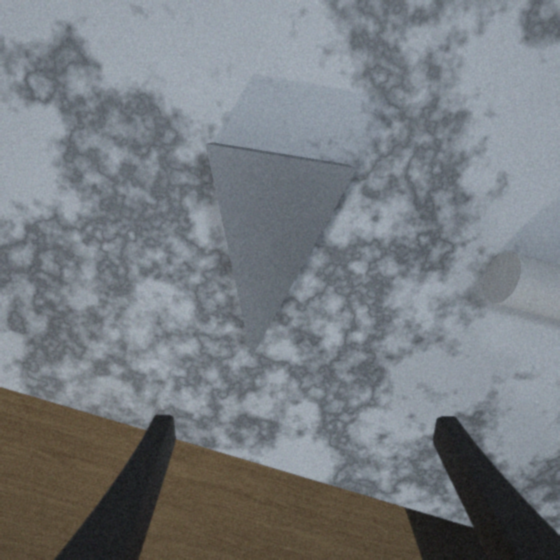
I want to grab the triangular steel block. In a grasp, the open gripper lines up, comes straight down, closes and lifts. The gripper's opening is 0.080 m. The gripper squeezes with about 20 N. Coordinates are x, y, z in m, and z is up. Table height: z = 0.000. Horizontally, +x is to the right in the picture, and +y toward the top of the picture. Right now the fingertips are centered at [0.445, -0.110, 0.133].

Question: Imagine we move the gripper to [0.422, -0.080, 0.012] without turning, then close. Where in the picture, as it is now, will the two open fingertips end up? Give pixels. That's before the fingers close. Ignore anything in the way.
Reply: [179, 236] and [322, 238]

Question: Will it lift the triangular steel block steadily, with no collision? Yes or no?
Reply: Yes

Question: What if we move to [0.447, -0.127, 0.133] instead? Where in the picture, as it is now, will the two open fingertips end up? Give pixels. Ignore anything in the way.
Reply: [187, 471] and [434, 472]

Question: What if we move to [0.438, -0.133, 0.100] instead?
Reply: [183, 418] and [381, 419]

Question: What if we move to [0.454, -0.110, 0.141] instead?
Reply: [200, 447] and [476, 448]
